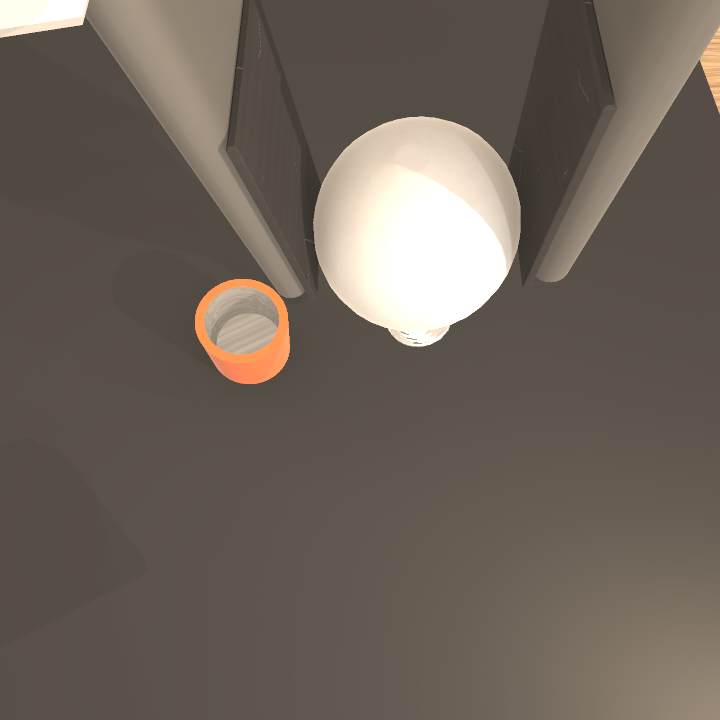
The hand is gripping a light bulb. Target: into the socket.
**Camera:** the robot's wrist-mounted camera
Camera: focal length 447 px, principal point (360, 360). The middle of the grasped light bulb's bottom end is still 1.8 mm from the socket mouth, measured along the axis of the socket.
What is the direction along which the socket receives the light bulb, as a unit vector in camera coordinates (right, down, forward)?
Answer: [-0.13, 0.29, 0.95]
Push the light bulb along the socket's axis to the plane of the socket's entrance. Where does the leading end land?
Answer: (415, 320)
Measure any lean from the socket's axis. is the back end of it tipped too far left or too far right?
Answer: left
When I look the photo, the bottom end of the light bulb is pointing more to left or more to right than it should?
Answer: right
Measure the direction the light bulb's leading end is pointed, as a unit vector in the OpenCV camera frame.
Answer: [0.14, 0.30, 0.94]
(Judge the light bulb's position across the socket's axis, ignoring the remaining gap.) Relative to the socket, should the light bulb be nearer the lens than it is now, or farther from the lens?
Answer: Nearer
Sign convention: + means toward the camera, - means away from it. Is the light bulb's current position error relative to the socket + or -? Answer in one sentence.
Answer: The error is -.
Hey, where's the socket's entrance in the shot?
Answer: (242, 319)
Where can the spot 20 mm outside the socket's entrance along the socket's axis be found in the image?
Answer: (226, 272)
